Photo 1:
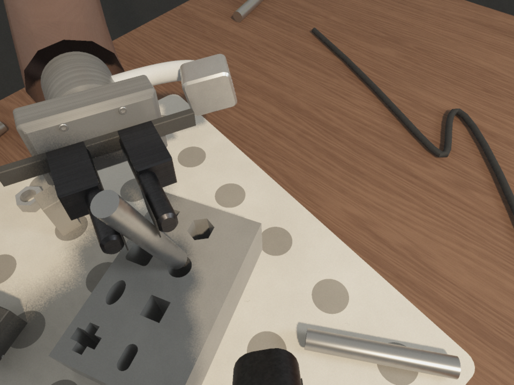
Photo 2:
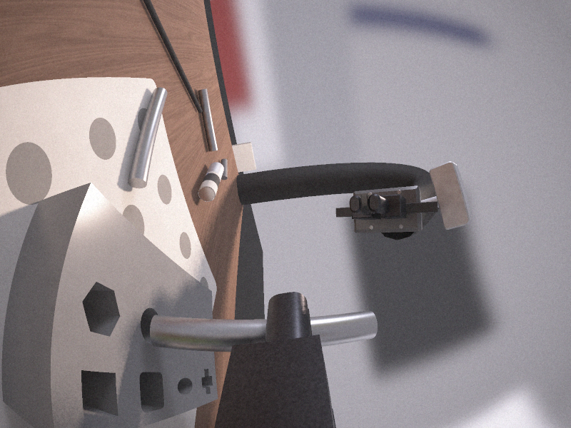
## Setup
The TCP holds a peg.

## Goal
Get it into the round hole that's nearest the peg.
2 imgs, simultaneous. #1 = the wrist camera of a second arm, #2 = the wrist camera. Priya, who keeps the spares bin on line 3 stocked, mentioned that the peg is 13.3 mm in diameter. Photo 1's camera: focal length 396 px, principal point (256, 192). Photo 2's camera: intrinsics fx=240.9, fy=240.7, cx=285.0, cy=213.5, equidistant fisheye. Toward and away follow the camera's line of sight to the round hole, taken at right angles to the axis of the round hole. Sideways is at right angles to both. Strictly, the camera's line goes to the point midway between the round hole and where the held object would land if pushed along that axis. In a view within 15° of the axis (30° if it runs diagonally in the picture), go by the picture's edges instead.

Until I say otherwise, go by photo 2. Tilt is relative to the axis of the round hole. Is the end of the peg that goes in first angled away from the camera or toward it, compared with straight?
toward
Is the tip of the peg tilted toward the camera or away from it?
toward
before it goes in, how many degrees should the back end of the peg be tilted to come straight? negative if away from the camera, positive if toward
+14°
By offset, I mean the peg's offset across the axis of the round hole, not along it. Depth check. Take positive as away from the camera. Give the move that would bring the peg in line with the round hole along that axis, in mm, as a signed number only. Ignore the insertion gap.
+3
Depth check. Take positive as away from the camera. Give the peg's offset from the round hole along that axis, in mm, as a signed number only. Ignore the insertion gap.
-3
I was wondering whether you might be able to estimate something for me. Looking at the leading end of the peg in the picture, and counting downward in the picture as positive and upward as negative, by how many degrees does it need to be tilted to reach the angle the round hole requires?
+4°
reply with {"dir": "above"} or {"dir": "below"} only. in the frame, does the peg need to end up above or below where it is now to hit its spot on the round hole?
{"dir": "above"}
